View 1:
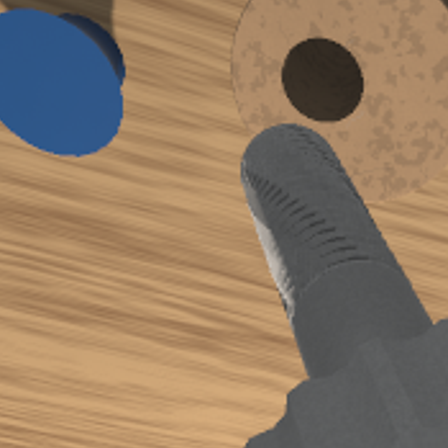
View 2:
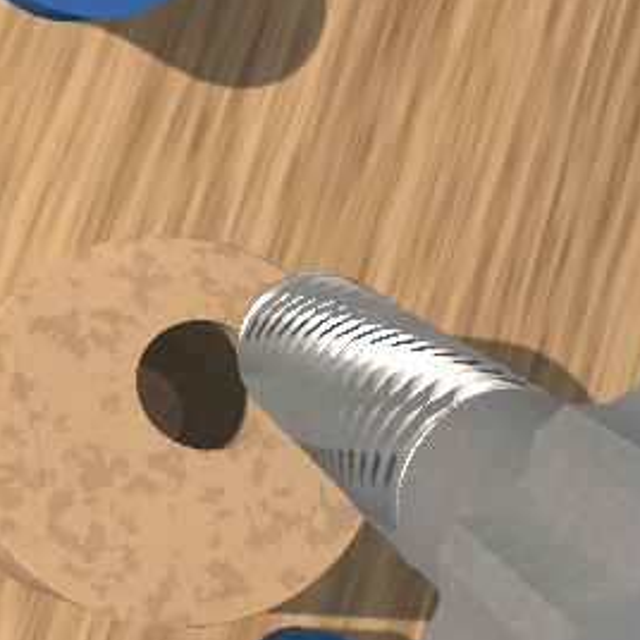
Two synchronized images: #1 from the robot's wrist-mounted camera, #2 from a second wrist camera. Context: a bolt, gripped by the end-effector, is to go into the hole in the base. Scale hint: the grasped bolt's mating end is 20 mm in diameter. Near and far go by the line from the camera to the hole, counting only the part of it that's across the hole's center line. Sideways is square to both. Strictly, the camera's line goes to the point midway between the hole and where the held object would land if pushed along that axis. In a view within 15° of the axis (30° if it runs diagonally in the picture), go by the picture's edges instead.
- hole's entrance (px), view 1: [322, 81]
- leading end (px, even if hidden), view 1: [288, 170]
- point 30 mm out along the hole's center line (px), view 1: [305, 127]
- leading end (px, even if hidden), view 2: [318, 349]
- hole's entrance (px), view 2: [207, 385]
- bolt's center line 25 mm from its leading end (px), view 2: [387, 403]
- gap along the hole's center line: 53.6 mm
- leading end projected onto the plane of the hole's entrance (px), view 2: [209, 386]
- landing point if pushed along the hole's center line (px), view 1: [323, 80]
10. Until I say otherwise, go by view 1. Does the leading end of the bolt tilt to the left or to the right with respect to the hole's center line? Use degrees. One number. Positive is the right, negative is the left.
-18
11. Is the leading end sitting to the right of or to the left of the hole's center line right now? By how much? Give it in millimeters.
0.1 mm right
